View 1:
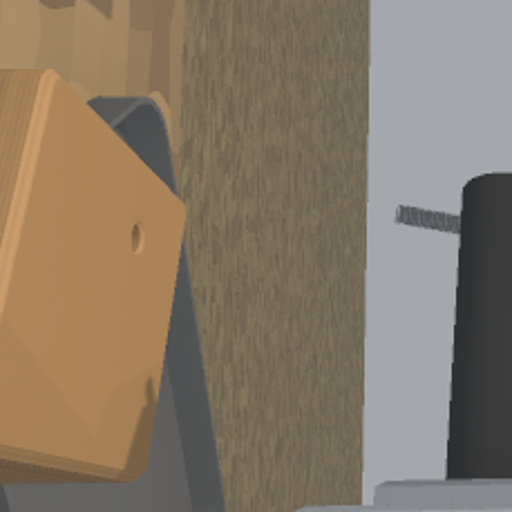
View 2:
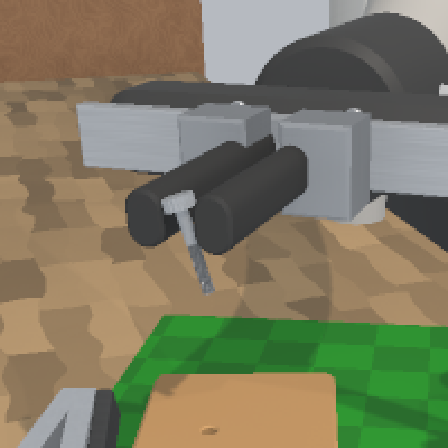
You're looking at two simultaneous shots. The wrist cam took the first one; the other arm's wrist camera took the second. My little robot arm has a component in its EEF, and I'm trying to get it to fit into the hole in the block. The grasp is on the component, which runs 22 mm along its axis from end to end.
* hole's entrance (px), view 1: (138, 237)
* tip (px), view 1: (396, 213)
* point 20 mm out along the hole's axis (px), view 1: (280, 237)
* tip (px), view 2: (209, 292)
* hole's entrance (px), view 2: (209, 429)
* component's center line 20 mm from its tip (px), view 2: (180, 205)
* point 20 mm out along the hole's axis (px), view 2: (203, 355)
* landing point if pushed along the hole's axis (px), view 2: (218, 435)
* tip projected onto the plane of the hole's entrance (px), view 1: (134, 214)
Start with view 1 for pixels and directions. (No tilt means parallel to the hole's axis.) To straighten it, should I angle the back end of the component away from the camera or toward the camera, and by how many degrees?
Toward the camera, 13 degrees
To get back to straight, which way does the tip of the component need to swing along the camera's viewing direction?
Away from the camera
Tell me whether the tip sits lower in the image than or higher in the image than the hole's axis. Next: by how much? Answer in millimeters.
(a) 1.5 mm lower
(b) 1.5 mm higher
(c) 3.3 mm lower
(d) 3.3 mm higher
d
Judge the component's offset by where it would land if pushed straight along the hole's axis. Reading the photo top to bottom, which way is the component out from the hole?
Toward the top
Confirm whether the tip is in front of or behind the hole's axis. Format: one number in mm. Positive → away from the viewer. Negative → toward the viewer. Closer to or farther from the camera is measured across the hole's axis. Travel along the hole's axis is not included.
-1.5
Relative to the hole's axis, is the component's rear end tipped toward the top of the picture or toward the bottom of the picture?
down
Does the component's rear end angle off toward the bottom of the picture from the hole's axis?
yes
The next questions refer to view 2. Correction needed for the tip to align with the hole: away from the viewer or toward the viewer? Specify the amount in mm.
away, 3.0 mm
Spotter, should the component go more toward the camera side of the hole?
No
